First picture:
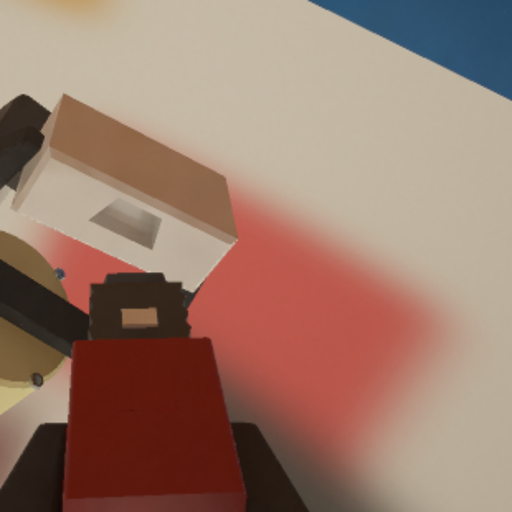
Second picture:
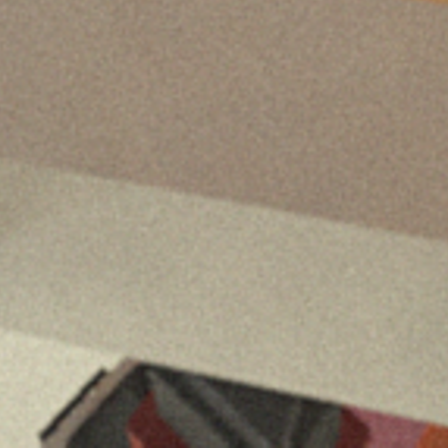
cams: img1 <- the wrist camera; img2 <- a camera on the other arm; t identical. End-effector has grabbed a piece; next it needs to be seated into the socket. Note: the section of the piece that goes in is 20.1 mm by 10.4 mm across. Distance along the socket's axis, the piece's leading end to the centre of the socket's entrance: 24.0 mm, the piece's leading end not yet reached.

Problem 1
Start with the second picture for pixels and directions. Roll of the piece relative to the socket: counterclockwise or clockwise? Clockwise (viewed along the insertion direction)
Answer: Counterclockwise
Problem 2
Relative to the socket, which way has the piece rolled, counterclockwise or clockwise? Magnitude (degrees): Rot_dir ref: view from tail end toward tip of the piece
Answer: Counterclockwise, 29.0 degrees
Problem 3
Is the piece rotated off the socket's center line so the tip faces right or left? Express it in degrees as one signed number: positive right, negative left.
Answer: -1.2
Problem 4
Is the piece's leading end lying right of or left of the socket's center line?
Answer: Left
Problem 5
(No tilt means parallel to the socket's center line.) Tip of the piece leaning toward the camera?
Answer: Yes
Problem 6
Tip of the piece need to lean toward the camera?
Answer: No
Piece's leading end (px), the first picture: (134, 289)
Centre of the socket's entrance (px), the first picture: (130, 222)
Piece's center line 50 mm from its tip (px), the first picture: (149, 487)
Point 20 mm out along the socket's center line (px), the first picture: (128, 273)
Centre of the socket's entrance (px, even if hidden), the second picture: (256, 246)
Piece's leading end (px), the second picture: (241, 354)
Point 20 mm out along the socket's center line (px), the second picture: (257, 337)
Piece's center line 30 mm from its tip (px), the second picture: (248, 432)
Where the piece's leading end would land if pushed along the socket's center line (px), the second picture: (237, 247)
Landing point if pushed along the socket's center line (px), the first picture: (136, 226)
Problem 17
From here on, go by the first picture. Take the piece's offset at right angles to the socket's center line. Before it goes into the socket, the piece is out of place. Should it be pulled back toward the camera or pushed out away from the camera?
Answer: Pulled back
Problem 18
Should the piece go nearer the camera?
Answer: Yes
